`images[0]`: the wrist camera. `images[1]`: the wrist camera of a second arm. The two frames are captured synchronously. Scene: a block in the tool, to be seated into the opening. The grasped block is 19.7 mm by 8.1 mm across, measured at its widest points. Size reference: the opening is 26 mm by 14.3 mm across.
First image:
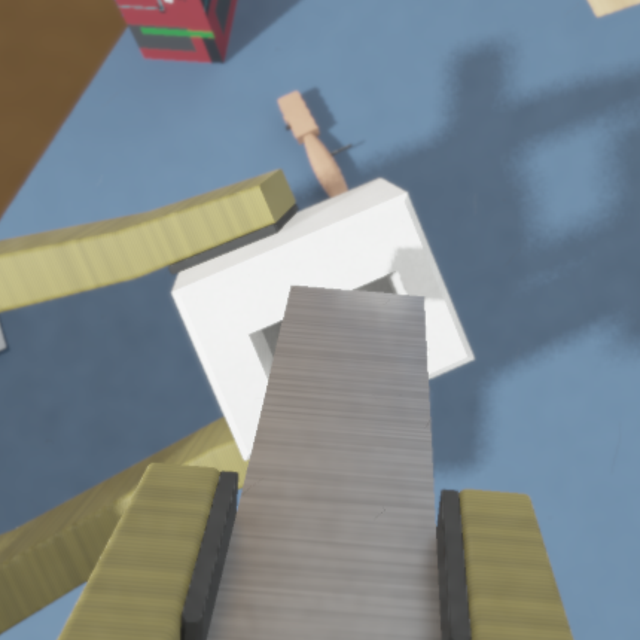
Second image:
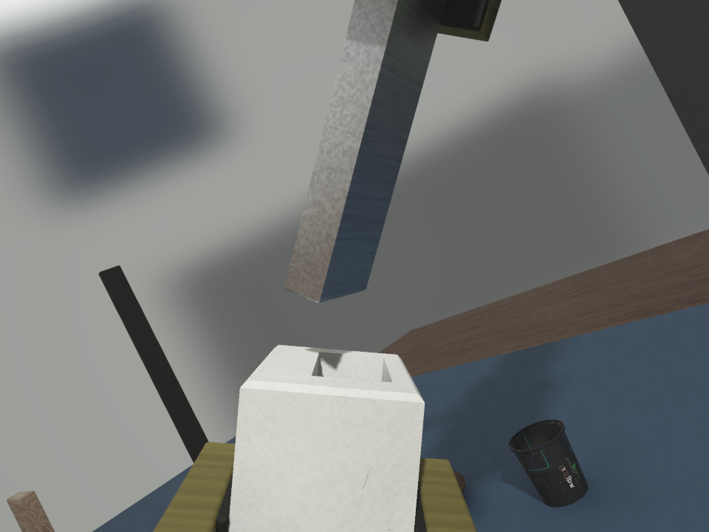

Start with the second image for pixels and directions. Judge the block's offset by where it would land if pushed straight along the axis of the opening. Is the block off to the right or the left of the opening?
It's off to the left.
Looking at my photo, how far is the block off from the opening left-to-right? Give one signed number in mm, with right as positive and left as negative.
-6.2 mm
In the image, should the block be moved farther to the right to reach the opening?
Yes
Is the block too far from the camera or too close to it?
Too far from the camera, by 3.7 mm.
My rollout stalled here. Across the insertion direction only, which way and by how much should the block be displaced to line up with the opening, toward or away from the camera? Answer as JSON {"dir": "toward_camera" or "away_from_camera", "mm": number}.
{"dir": "toward_camera", "mm": 3.7}
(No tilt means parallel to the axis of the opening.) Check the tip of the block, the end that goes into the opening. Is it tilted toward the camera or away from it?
Away from it
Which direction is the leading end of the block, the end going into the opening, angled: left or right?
left
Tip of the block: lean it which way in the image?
Right
